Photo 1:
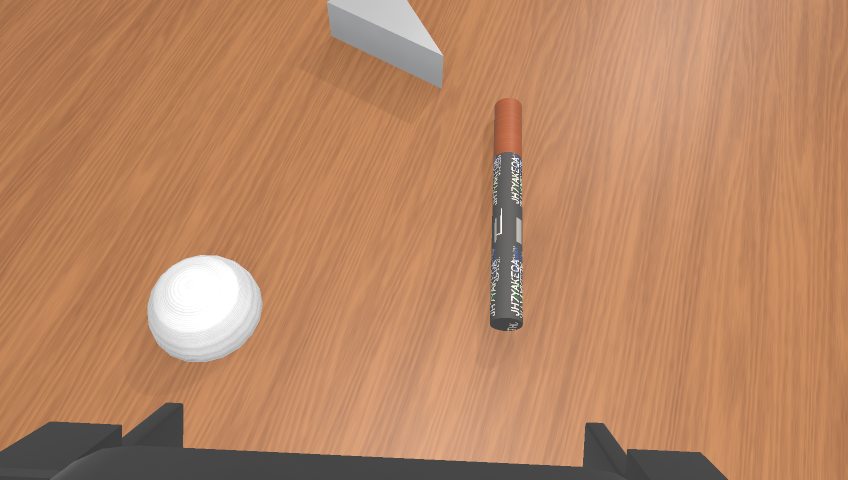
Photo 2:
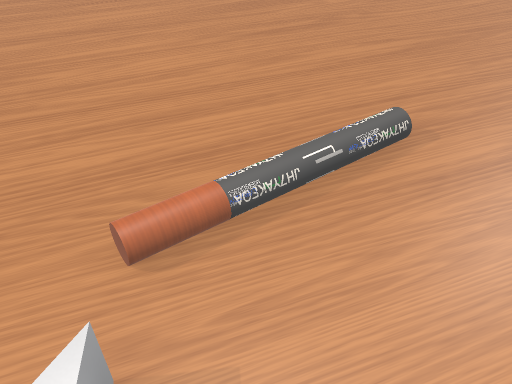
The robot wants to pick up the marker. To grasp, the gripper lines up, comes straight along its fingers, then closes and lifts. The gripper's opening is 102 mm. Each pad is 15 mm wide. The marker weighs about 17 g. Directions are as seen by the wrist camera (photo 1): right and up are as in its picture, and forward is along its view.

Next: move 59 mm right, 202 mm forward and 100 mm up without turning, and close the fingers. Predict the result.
It's held firmly, and lifts cleanly.

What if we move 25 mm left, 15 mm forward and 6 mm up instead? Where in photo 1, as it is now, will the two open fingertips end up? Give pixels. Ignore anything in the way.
(114, 396) and (480, 413)

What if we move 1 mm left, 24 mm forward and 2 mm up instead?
(208, 400) and (559, 417)
